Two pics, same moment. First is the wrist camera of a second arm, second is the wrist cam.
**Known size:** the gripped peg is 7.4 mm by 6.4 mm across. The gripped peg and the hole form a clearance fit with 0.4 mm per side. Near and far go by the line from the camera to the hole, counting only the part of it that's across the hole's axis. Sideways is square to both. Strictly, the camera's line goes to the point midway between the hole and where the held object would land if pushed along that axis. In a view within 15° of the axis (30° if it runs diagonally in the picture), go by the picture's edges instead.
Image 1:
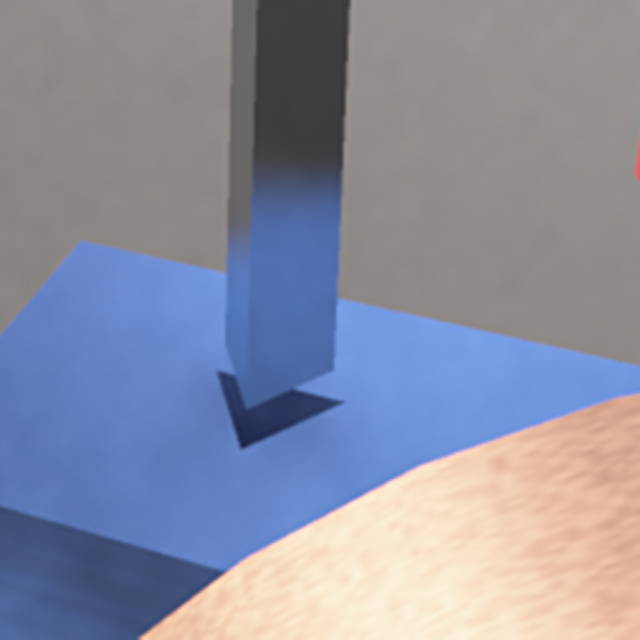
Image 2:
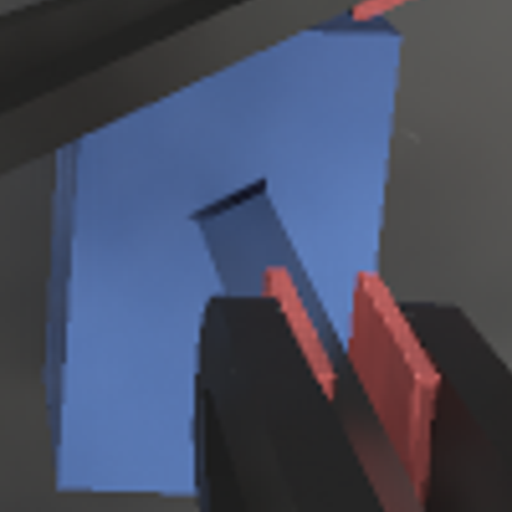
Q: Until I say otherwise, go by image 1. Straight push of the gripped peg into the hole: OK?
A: Yes. It's lined up and straight, so push it straight in.

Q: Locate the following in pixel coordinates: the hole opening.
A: (267, 406)

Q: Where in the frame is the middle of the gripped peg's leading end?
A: (268, 373)

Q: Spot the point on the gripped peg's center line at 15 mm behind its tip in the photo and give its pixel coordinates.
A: (274, 168)

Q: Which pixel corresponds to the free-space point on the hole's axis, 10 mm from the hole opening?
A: (271, 273)

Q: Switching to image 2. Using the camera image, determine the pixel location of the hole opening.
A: (237, 217)

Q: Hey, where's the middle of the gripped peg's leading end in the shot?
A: (241, 225)

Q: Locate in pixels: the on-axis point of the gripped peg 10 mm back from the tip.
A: (255, 257)

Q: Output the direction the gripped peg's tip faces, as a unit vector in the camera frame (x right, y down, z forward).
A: [0.01, -0.32, 0.95]

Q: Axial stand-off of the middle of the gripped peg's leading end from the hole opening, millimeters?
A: 2.5 mm

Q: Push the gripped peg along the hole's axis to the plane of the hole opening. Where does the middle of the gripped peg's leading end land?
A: (237, 217)

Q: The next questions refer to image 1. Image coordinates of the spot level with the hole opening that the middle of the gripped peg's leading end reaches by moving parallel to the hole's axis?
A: (267, 406)
